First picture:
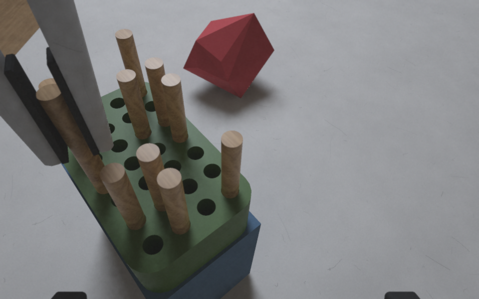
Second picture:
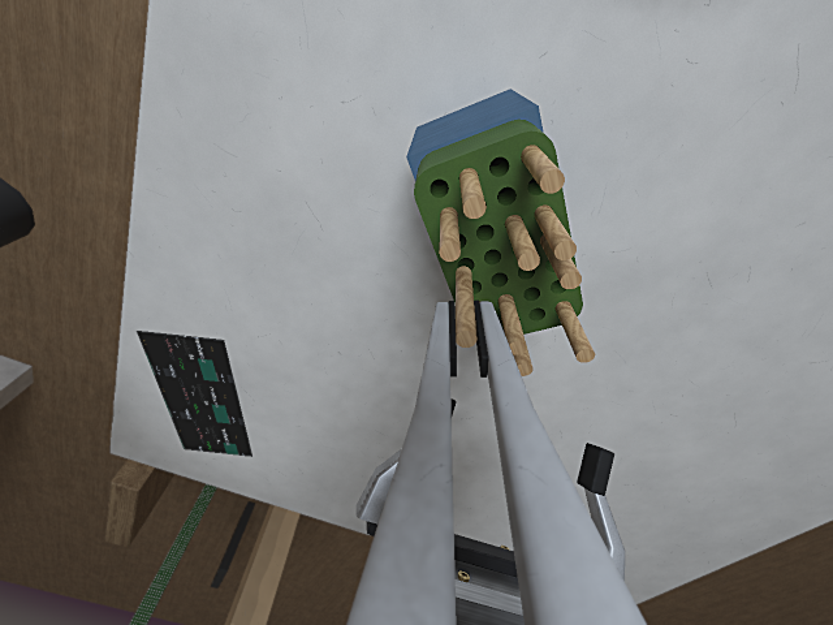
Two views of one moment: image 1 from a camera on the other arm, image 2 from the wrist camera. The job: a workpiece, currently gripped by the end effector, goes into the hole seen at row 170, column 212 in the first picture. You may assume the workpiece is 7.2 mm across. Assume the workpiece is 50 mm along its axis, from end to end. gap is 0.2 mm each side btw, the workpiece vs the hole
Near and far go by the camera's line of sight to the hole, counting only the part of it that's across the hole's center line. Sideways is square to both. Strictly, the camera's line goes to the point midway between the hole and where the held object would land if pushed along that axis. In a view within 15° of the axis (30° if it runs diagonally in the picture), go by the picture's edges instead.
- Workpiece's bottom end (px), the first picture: (105, 186)
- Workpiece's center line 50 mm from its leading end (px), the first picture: (49, 93)
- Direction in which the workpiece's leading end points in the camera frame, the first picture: [0.00, 0.63, 0.78]
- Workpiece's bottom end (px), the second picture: (463, 273)
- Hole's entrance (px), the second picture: (558, 286)
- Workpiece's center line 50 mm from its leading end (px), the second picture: (466, 338)
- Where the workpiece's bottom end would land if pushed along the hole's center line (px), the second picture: (463, 273)
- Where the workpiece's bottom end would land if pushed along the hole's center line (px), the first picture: (105, 186)

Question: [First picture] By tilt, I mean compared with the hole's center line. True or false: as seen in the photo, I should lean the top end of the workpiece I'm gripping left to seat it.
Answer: False

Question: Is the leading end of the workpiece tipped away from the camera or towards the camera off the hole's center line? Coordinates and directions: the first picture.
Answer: Towards

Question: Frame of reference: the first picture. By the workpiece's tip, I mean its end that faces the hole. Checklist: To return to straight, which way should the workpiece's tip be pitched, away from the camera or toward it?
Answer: The tip should be pitched 3° away from the camera.
